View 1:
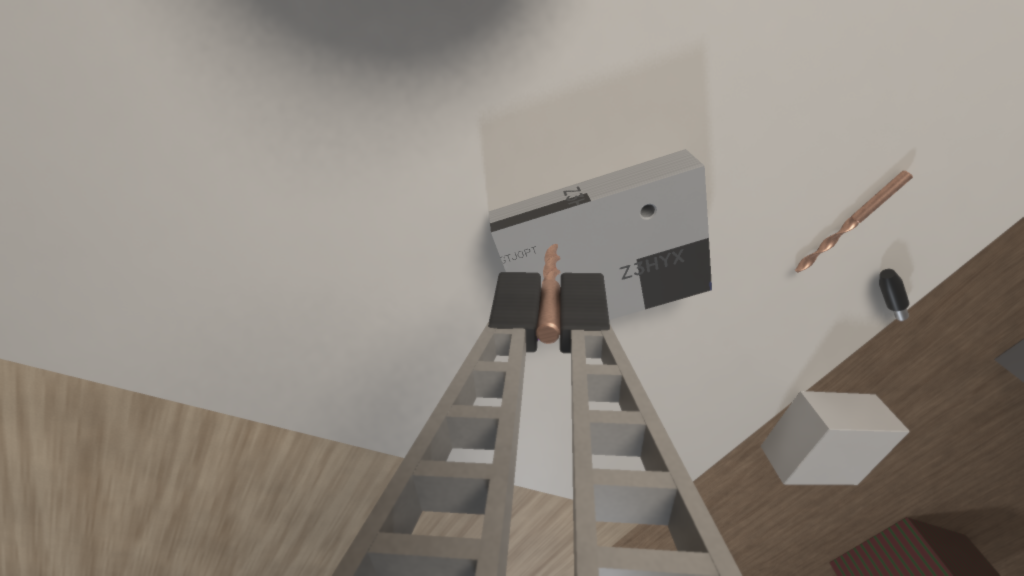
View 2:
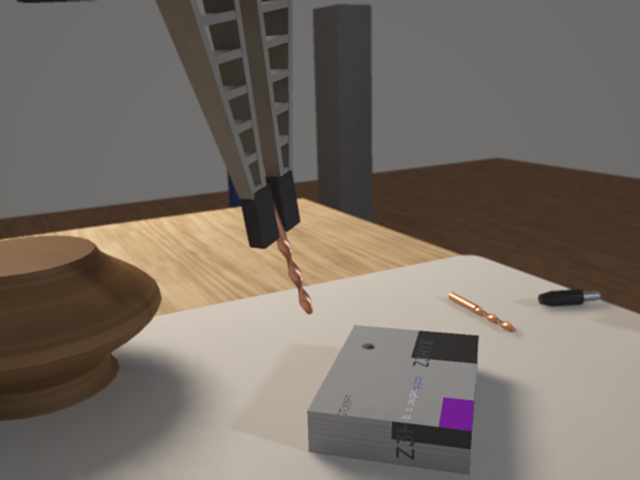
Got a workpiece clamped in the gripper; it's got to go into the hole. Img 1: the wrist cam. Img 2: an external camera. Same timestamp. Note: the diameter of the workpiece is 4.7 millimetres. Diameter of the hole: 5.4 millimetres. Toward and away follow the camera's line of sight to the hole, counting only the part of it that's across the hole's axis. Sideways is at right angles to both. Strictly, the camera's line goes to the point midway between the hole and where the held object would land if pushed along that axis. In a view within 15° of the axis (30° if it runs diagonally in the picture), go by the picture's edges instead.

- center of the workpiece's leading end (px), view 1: (553, 250)
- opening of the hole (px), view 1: (648, 211)
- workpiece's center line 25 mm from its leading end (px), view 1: (551, 279)
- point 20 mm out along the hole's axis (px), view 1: (667, 239)
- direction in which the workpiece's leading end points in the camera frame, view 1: [0.09, -0.37, 0.93]
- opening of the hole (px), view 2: (368, 346)
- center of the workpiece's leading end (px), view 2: (309, 312)
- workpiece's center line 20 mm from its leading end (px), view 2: (291, 265)
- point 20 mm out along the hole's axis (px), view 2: (368, 303)
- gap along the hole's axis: 29.5 mm
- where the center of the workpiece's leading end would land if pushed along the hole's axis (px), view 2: (311, 383)
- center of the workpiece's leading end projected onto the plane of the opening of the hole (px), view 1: (539, 207)
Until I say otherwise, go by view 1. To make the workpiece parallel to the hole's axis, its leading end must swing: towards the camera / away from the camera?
towards
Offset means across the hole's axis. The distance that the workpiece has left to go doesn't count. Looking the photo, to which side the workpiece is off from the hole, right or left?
Left
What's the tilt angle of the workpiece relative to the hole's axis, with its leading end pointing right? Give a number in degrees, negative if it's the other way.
2.5
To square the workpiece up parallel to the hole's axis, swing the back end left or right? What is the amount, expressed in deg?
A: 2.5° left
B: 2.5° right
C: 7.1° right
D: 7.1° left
B
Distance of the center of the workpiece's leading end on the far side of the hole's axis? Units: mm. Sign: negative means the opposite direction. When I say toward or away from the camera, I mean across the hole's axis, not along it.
-23.0
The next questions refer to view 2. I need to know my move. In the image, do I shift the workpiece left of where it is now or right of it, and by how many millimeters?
Right of it, 23.8 mm
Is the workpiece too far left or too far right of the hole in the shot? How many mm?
Left, 23.8 mm
